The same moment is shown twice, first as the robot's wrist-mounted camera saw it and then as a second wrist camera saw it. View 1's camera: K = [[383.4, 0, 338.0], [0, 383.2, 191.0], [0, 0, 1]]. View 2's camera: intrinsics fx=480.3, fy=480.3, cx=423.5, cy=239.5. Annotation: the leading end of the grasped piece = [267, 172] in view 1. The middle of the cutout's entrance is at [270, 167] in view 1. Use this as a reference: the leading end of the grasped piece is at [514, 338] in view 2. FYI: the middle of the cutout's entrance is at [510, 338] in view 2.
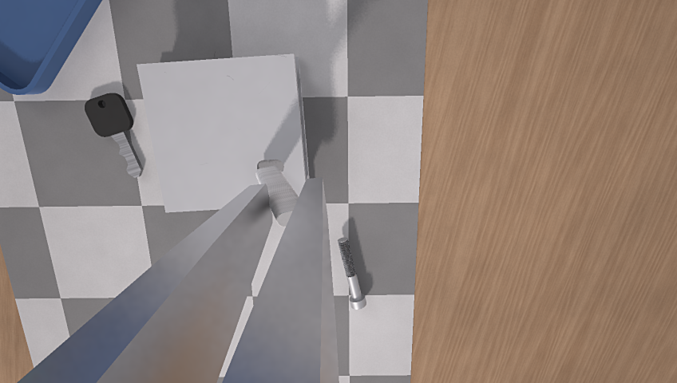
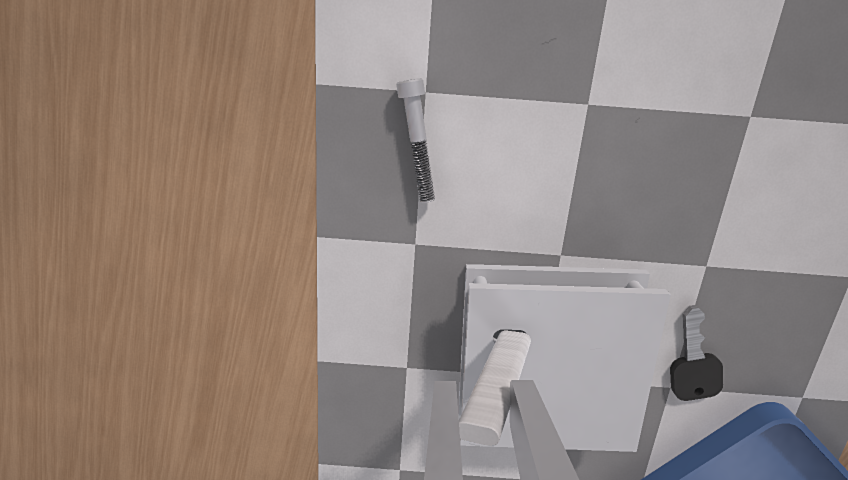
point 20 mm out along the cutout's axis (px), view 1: [262, 176]
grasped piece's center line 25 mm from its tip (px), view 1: [277, 188]
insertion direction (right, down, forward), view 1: [0.00, -0.27, 0.96]
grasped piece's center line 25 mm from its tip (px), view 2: [501, 372]
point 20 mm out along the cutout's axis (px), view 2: [519, 370]
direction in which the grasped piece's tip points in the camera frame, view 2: [0.34, -0.24, 0.91]
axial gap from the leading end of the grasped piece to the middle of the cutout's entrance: 3.1 mm
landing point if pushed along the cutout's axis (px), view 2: [513, 333]
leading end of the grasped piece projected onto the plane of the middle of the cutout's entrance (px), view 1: [268, 170]
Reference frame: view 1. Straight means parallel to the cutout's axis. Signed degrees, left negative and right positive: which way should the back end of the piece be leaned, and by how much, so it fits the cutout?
-19°
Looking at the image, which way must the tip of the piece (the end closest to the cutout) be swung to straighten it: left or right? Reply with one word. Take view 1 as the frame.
right
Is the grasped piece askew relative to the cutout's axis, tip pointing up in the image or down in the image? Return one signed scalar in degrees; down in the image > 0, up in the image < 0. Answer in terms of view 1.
-3
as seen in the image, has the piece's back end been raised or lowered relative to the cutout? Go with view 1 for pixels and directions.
it's been lowered.
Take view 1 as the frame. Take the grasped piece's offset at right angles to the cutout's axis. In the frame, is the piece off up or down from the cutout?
down
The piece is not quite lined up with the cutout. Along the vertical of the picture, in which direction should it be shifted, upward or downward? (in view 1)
Upward
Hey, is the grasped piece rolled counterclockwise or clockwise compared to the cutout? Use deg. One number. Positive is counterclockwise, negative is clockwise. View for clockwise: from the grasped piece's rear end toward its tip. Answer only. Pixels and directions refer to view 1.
3
